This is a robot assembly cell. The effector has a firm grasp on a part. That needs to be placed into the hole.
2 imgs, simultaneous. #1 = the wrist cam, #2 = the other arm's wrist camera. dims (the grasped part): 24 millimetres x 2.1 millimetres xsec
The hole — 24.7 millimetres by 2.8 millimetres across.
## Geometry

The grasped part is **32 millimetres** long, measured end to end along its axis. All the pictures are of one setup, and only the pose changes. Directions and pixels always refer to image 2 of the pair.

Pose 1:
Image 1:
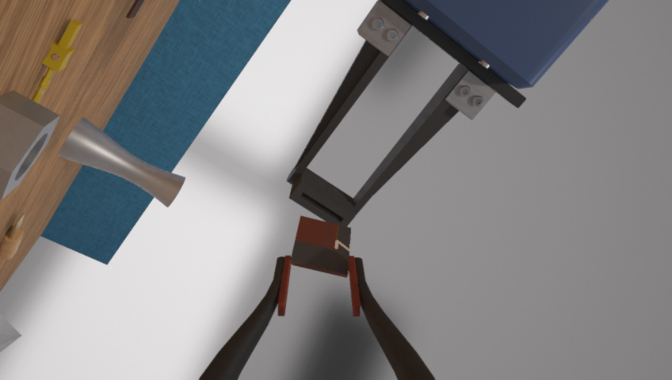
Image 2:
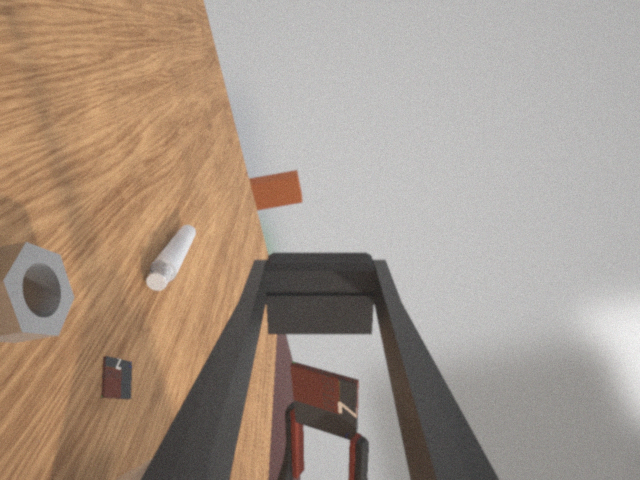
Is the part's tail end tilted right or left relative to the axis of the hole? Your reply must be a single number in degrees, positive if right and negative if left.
2
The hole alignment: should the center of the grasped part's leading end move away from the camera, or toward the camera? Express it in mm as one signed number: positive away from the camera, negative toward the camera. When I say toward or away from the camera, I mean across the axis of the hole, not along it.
1.7
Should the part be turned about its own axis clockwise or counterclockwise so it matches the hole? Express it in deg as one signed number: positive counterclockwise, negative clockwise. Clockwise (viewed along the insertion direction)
-21
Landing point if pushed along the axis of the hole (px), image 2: (324, 327)

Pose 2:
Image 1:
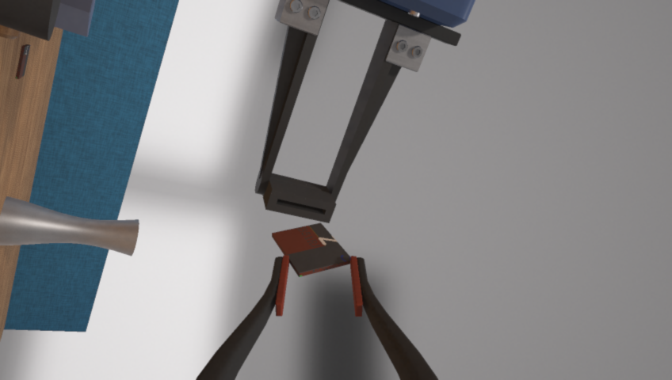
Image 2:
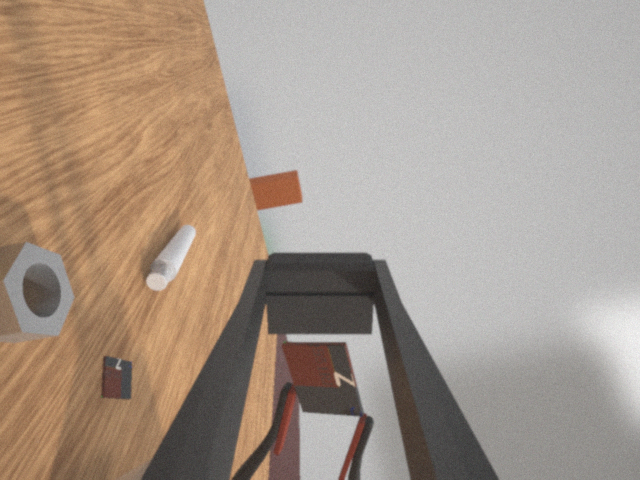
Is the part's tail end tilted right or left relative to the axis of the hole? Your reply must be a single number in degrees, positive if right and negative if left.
13
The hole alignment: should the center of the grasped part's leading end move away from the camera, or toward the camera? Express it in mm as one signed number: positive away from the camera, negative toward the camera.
-6.3
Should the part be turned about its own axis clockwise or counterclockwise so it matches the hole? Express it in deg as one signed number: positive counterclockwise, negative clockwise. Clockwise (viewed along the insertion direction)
-18
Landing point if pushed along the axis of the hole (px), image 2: (312, 313)

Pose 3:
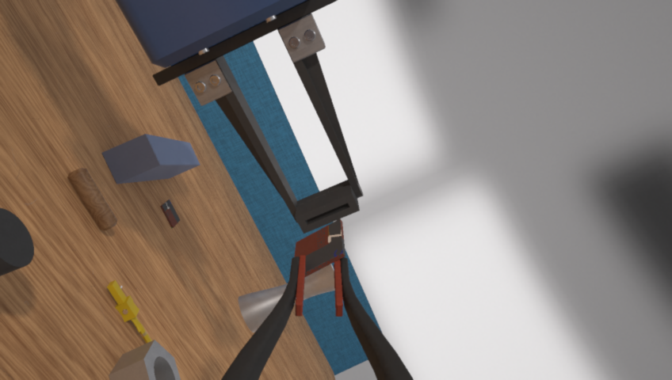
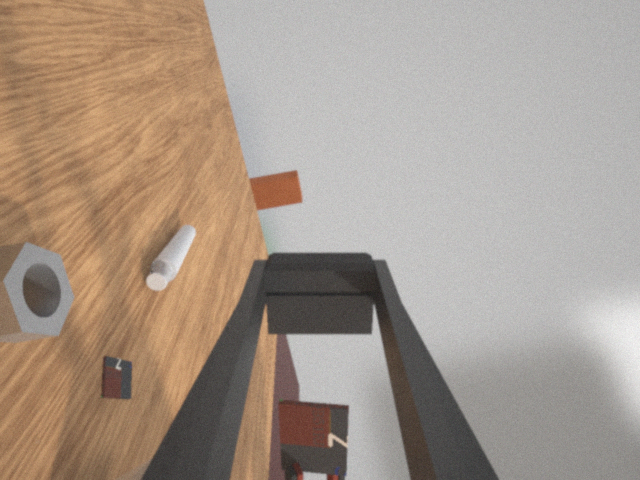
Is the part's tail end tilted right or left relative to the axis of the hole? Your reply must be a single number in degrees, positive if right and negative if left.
0
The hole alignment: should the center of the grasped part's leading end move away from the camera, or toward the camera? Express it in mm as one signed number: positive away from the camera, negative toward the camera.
5.2
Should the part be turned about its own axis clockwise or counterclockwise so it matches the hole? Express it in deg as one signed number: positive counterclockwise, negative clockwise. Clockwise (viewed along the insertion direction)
-6
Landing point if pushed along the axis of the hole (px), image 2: (313, 333)

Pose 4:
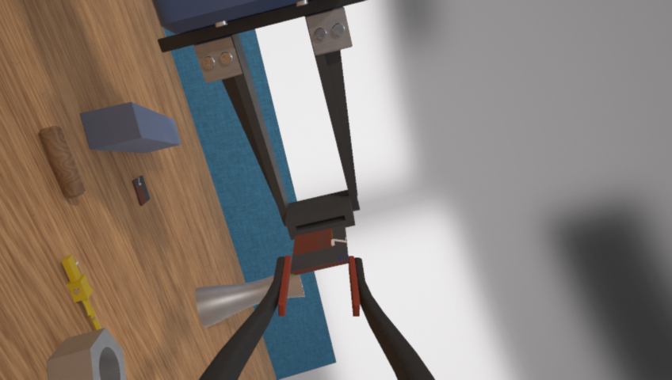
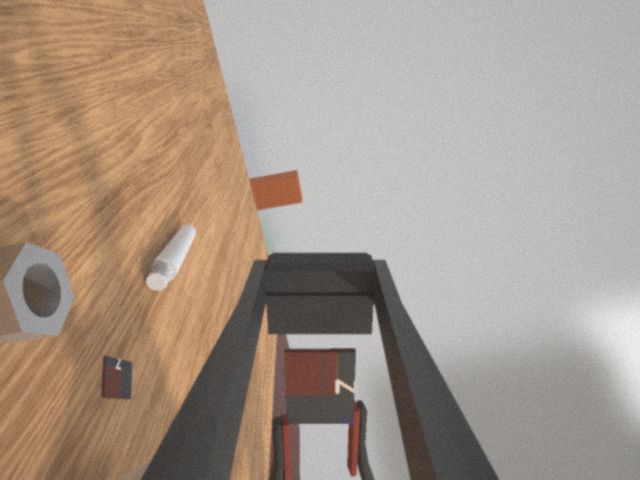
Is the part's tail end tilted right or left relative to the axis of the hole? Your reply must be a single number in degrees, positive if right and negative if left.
0
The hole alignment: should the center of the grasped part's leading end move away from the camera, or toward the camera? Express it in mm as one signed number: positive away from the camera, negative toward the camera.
0.0
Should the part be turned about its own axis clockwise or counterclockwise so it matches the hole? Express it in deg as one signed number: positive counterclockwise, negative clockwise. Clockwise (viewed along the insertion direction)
0
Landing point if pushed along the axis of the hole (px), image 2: (319, 324)

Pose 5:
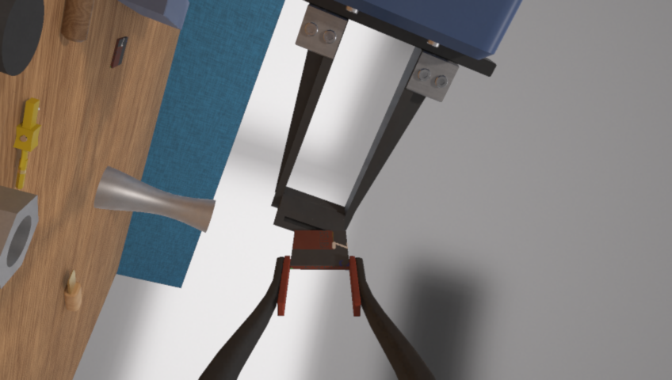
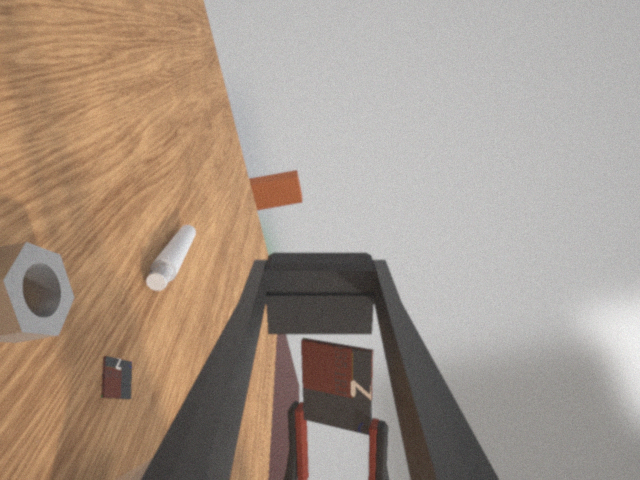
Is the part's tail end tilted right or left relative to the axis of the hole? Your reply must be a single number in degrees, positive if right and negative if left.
1
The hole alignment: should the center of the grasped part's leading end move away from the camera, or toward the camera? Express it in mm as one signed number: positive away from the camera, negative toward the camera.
2.6
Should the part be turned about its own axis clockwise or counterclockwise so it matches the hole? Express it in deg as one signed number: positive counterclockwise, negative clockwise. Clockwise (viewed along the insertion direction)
-20
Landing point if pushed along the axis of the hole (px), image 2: (336, 329)

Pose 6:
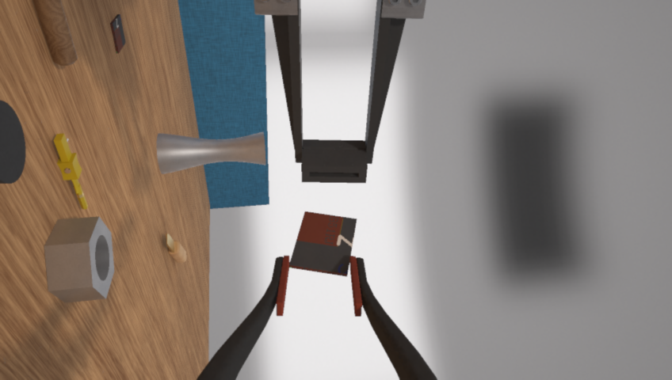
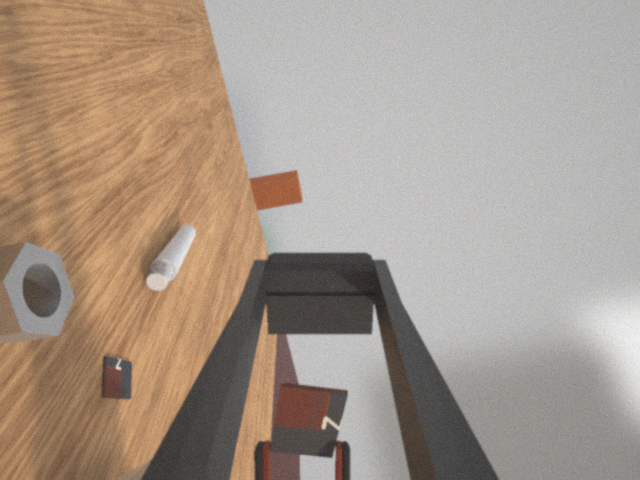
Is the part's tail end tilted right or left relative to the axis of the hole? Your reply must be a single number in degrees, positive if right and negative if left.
-10
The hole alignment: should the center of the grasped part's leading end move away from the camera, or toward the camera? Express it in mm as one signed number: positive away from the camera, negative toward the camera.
-1.6
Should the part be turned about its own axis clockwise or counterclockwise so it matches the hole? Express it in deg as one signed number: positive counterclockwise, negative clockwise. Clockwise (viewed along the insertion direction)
1
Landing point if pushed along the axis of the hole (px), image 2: (314, 321)
